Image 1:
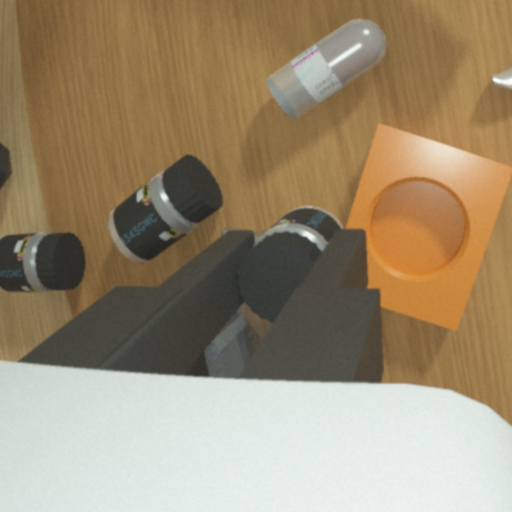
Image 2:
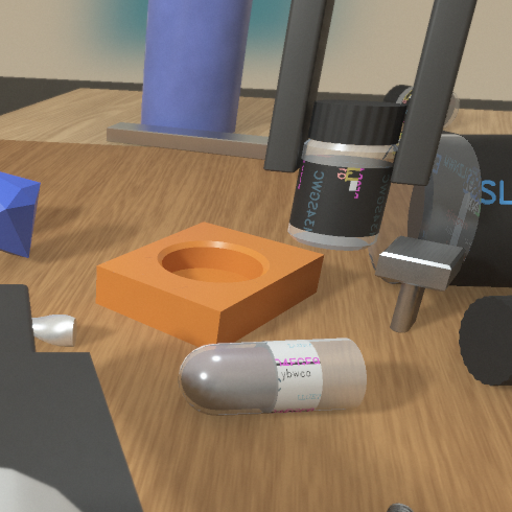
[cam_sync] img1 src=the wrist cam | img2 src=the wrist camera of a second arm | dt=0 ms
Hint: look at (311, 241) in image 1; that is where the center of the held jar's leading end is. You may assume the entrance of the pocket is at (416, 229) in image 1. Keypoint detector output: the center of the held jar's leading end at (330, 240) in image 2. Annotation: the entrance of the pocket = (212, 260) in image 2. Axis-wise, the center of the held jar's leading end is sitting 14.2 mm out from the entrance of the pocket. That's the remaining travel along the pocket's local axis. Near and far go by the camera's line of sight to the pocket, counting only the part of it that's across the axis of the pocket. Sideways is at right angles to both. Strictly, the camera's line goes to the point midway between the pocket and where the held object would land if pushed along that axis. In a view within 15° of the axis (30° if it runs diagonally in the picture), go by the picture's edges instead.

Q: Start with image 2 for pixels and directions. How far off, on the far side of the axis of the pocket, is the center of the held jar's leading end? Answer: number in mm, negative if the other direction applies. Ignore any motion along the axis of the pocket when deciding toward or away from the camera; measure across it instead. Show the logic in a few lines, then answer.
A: Leading end at (330, 240), pocket at (212, 260)
Gap along the axis ≈ 14.2 mm
Pushed straight in, it lands at (322, 276)
Its miss has a component of 4.0 px to the near side
Scale that way ≈ 1.0 px/mm
Offset = 4.0 / 1.0 = 4.0 mm
=> -4.0
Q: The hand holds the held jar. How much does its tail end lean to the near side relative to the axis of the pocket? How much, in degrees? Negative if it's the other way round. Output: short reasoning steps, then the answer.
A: Leading end at (330, 240)
30 mm back along its center line: (348, 156)
If it were straight, that would be at (347, 157)
The difference has a component of 2.3 px to the far side
At about 0.72 px/mm, that's 2.3 / 0.72 = 3.2 mm
Its tail end leans asin(3.2 / 30) = 6° that way, so its leading end points to the near side
=> -6
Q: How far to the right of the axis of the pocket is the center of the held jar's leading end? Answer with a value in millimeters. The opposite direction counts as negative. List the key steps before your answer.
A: Leading end at (330, 240), pocket at (212, 260)
Gap along the axis ≈ 14.2 mm
Pushed straight in, it lands at (322, 276)
Its miss has a component of 111.4 px right
Scale that way ≈ 2.77 px/mm
Offset = 111.4 / 2.77 = 40.2 mm
=> +40.2
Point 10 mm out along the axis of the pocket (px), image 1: (415, 233)
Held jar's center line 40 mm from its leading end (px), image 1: (284, 276)
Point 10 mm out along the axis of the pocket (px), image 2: (215, 236)
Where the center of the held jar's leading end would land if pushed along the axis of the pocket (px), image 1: (319, 235)
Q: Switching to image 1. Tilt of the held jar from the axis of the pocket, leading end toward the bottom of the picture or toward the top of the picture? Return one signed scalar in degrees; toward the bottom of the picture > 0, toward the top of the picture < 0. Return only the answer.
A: -6
